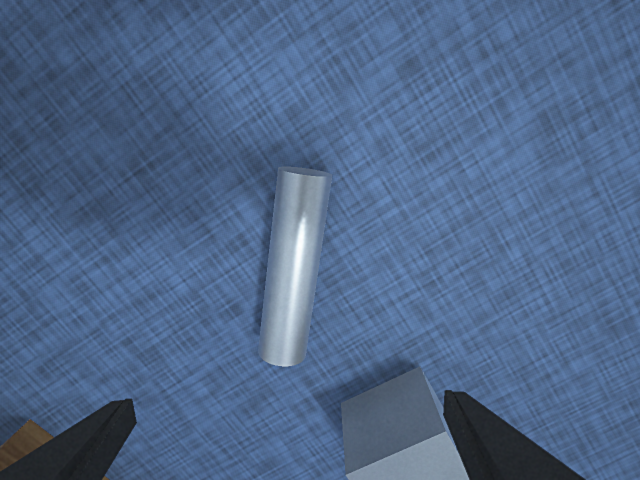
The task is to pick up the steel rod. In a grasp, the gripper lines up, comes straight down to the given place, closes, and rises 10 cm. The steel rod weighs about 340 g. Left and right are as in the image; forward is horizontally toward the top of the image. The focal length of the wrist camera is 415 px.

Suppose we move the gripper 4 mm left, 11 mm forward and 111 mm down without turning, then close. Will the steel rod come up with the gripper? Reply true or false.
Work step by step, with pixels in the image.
Open fingertips: (223, 234) and (371, 229)
Their height above the table: 7 mm
Way in: clear.
The fingers overlap it by 18 mm from their tips.
Width at the pads: 25 mm
Once gripped, the pads press on it about 10° from head-on.
Weight: about 340 g
Center of mass: (292, 267), 16 mm horizontally from the middle of where it's gripped
The pads can hold that.
Answer: true
